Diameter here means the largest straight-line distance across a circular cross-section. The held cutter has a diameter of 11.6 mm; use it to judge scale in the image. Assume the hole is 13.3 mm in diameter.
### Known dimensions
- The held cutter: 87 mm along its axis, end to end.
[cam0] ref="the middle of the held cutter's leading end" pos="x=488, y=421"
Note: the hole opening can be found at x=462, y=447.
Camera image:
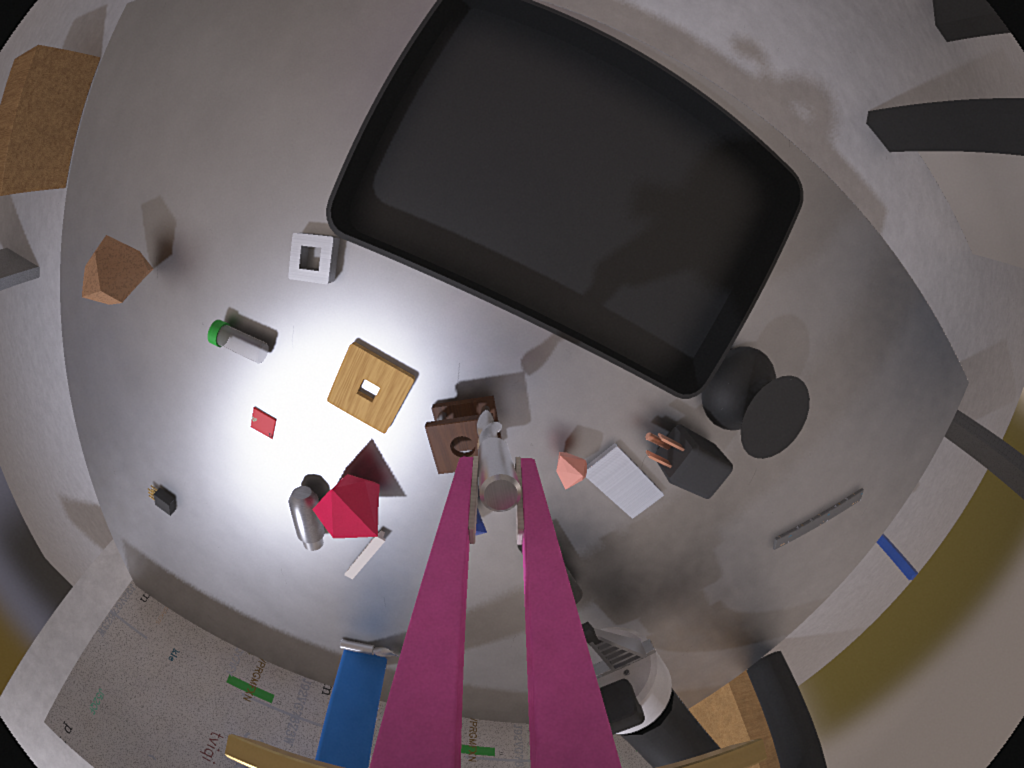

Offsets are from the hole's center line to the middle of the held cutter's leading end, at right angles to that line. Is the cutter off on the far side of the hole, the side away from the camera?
No
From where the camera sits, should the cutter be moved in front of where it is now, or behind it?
behind
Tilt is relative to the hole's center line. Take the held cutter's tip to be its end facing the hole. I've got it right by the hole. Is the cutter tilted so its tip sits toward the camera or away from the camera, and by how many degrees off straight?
Tip away from the camera, 15°
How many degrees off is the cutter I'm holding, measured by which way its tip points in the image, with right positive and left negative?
-2°
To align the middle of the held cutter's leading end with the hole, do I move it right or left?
left
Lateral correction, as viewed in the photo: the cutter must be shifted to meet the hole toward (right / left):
Left
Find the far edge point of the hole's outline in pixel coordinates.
x=461, y=457
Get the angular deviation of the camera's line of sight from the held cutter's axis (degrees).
14
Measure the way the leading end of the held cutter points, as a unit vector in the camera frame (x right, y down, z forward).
[-0.10, -0.14, 0.99]
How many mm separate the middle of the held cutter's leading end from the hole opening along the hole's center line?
4.1 mm
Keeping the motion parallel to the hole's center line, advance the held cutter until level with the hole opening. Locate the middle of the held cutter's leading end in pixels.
x=488, y=417
